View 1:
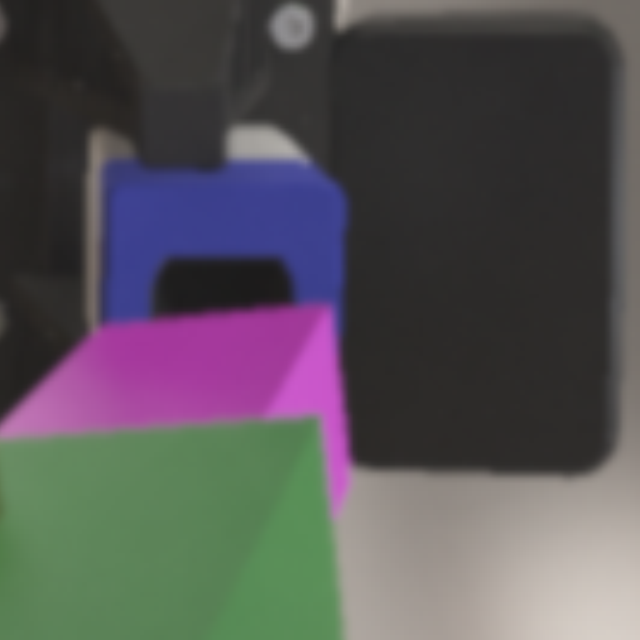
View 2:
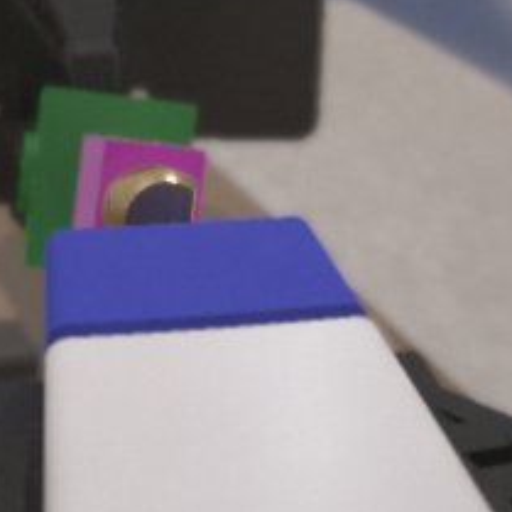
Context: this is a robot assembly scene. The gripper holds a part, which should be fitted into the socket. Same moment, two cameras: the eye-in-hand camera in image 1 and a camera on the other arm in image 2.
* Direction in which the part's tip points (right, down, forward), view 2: [0.04, -0.01, -1.00]

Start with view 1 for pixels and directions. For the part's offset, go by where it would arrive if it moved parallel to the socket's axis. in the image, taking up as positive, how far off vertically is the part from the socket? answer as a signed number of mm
+1.4 mm

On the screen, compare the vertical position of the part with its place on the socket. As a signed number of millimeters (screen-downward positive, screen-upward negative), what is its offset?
-1.4 mm
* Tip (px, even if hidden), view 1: [262, 347]
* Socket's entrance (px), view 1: [222, 303]
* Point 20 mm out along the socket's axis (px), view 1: [251, 366]
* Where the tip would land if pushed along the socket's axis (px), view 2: [198, 329]

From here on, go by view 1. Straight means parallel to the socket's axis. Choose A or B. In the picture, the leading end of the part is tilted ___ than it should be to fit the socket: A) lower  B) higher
B

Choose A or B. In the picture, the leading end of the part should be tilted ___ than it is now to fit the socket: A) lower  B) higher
A
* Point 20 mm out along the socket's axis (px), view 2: [152, 232]

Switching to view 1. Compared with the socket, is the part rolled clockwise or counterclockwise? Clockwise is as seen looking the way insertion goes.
Counterclockwise

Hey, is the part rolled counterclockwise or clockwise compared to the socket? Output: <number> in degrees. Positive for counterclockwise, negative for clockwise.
+10.2
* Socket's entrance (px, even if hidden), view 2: [179, 338]
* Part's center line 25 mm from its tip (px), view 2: [135, 202]
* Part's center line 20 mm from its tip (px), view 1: [202, 439]
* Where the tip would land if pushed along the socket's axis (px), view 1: [231, 286]
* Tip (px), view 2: [166, 223]

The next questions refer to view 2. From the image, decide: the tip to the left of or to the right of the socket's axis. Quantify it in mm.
1.5 mm right
